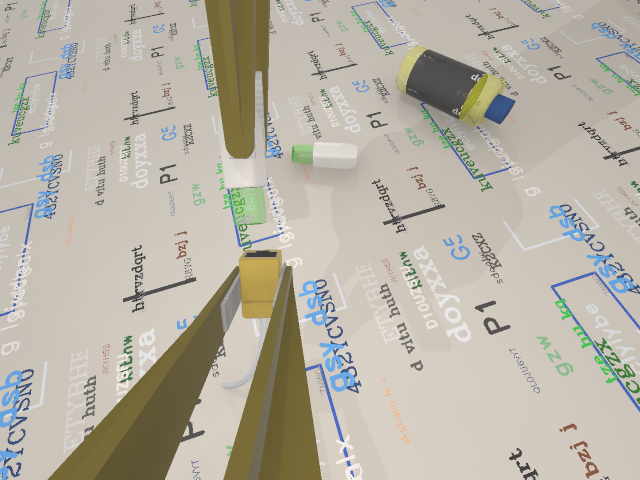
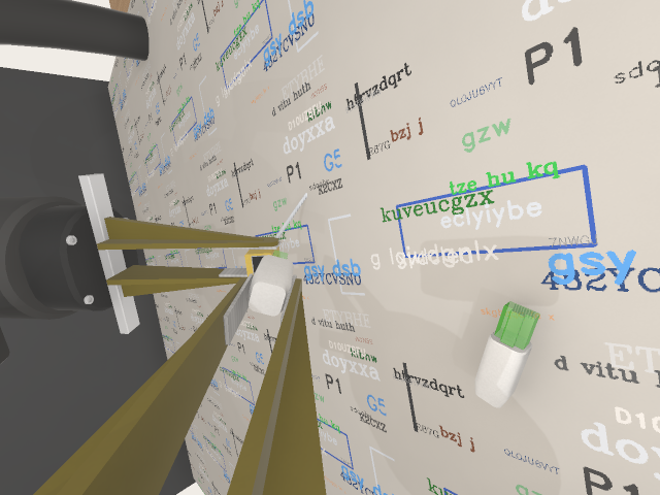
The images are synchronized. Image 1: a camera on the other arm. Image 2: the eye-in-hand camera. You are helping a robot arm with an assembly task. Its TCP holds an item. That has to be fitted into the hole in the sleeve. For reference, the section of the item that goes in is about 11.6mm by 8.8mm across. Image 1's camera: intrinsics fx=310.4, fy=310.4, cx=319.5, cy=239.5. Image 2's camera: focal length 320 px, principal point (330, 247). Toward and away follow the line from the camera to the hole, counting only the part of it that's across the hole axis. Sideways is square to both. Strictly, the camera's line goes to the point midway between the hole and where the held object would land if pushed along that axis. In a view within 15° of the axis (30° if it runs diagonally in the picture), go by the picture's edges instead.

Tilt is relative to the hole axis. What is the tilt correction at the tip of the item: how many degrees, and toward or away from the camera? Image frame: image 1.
5° away from the camera

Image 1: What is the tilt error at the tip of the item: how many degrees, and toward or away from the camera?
5° toward the camera

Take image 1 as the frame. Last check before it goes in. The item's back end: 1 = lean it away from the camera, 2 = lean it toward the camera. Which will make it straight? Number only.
2

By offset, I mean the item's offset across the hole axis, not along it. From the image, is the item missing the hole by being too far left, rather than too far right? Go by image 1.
Yes

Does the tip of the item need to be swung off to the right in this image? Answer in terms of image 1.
No.

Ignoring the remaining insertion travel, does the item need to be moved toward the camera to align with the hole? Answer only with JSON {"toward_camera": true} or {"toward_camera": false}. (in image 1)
{"toward_camera": true}

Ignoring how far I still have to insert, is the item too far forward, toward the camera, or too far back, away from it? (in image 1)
It's too far back.

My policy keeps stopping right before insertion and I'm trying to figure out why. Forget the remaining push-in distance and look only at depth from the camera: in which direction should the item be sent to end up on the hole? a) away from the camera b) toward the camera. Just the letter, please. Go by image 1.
b
